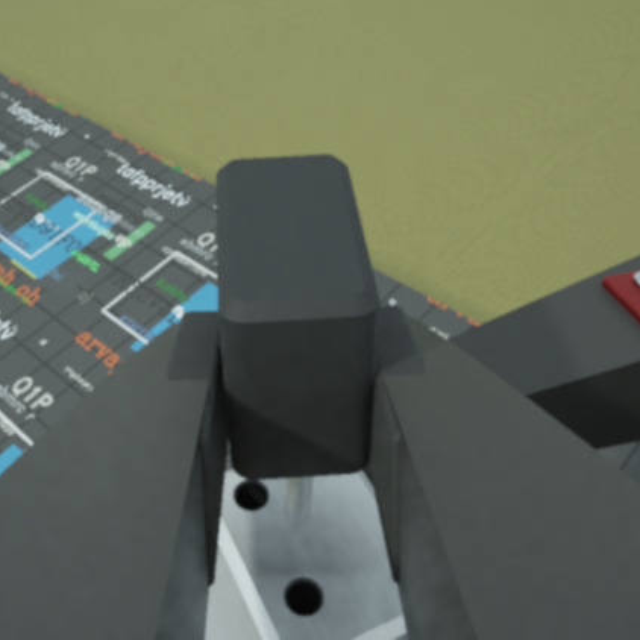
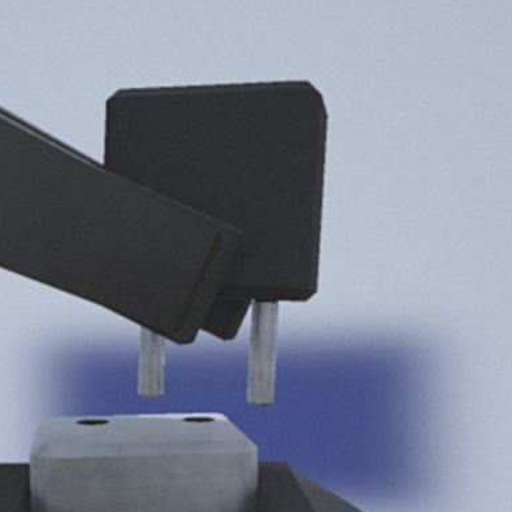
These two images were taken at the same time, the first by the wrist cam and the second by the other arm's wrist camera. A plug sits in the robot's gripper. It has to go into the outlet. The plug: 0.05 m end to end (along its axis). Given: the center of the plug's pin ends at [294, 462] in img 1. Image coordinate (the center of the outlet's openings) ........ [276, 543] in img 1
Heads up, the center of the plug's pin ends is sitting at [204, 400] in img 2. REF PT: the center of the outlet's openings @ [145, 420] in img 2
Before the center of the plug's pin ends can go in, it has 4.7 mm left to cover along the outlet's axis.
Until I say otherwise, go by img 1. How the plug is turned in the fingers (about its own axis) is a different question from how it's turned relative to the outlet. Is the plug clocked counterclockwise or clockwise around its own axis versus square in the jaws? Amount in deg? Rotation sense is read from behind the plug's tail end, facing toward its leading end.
counterclockwise, 3°
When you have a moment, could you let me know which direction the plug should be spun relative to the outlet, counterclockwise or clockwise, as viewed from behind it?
Counterclockwise
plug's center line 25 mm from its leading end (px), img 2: [211, 251]
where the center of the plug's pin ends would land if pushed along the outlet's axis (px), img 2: [204, 427]
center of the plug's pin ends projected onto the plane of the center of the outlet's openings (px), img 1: [292, 479]
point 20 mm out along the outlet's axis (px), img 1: [280, 466]
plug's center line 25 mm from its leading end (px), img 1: [291, 355]
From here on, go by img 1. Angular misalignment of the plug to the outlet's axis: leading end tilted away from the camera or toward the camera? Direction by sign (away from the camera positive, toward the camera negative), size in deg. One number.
-2
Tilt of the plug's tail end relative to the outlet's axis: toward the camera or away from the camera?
away
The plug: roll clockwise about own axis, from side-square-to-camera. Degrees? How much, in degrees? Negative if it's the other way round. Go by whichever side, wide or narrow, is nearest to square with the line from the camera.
-4
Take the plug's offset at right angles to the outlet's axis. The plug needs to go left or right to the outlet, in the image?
Left
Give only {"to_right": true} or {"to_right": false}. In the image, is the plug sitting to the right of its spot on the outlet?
{"to_right": true}
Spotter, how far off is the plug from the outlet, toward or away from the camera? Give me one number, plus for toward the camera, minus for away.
-11.8 mm
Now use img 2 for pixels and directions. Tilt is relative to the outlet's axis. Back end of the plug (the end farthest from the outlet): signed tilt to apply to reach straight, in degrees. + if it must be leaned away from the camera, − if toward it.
-2°
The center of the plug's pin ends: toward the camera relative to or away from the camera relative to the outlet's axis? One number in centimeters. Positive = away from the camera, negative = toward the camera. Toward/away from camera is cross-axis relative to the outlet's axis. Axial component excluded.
-0.64
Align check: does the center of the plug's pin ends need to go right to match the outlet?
no
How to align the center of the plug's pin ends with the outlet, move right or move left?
left
